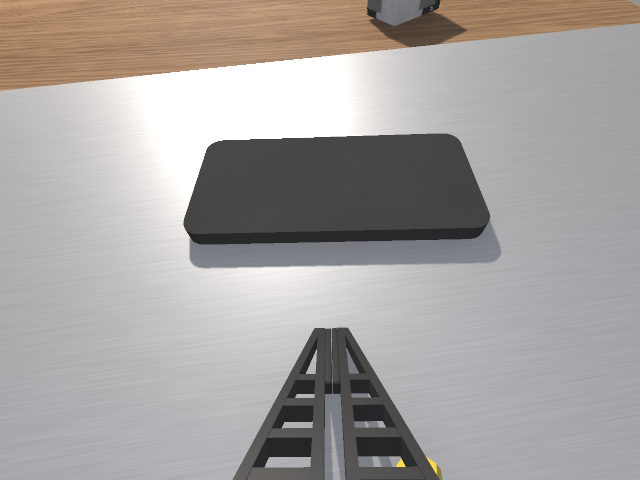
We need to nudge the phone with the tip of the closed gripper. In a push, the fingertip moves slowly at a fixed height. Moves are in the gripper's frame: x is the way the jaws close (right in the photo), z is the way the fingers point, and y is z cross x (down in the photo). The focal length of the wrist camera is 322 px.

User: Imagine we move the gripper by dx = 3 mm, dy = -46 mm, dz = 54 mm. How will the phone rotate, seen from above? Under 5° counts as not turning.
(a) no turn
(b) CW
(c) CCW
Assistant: a
